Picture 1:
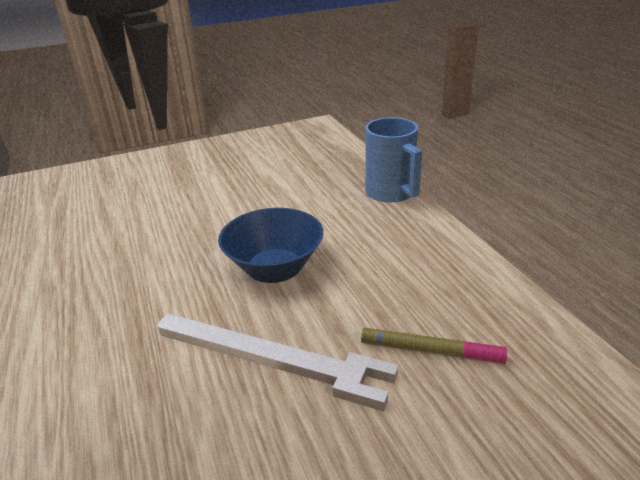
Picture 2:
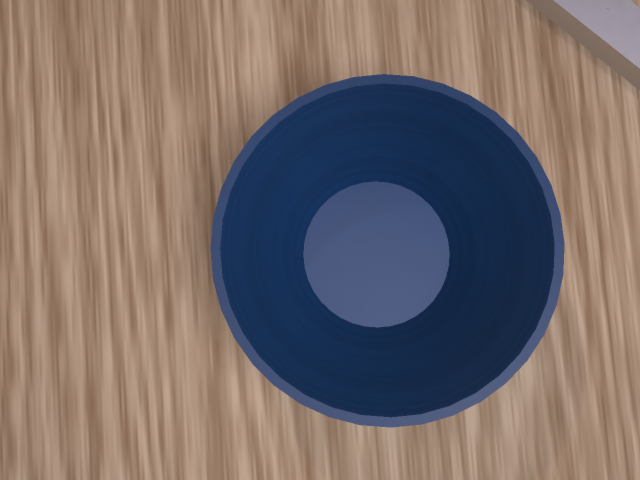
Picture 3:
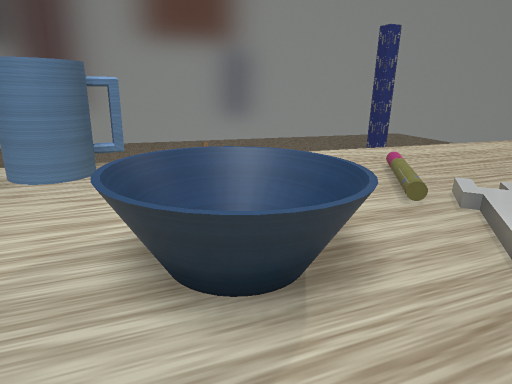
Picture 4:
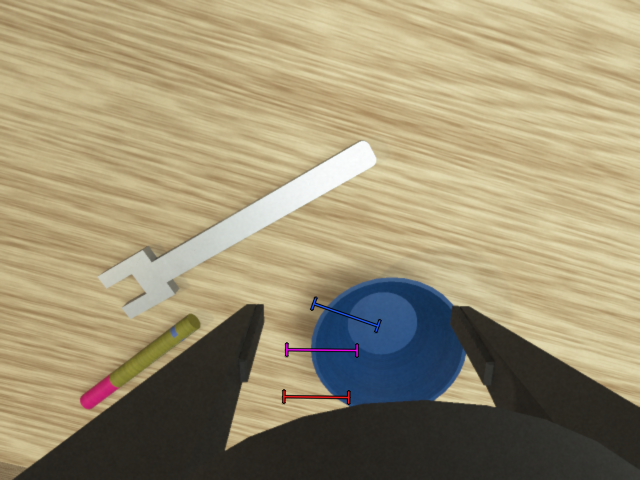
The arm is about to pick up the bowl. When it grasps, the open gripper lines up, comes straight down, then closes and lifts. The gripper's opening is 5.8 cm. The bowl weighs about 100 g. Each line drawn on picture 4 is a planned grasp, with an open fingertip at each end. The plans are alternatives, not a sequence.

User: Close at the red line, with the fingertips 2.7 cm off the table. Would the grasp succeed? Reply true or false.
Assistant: false

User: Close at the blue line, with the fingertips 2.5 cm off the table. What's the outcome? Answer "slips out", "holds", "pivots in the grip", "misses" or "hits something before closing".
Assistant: pivots in the grip
